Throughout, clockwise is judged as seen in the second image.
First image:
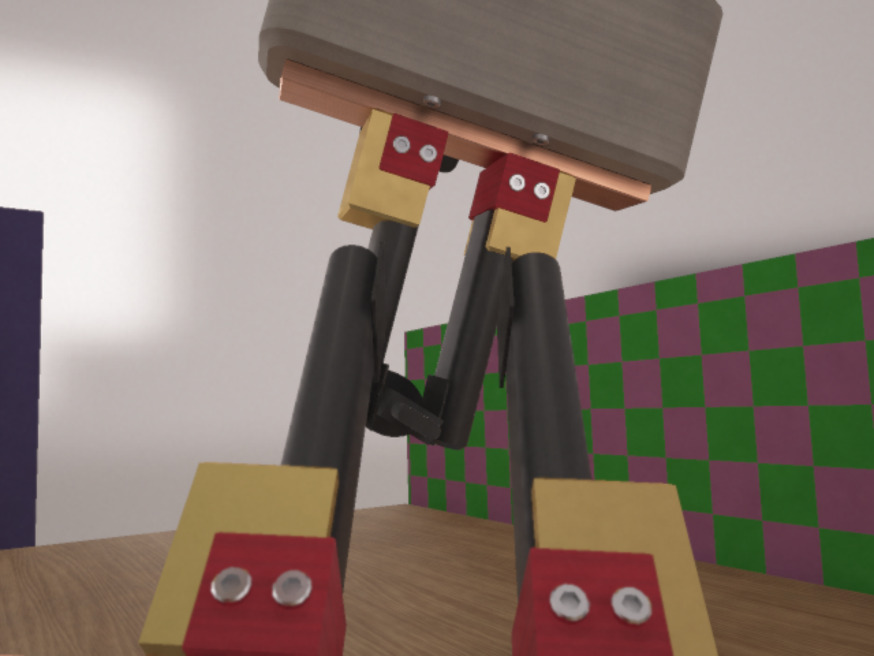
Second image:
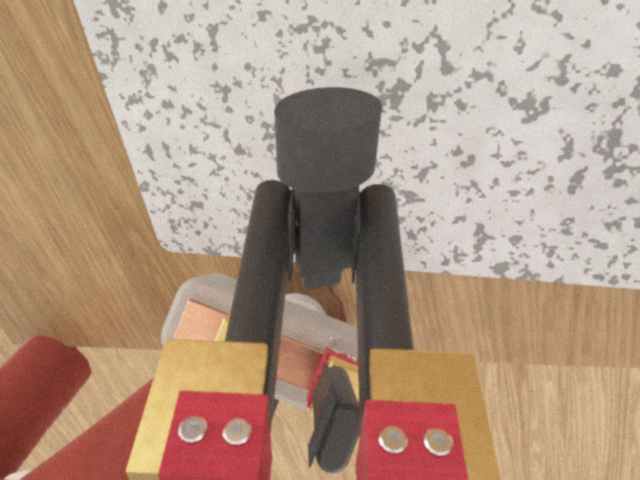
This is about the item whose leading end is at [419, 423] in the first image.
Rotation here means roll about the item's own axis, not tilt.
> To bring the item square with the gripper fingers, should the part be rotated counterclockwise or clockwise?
Clockwise
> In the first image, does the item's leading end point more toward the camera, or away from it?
Toward
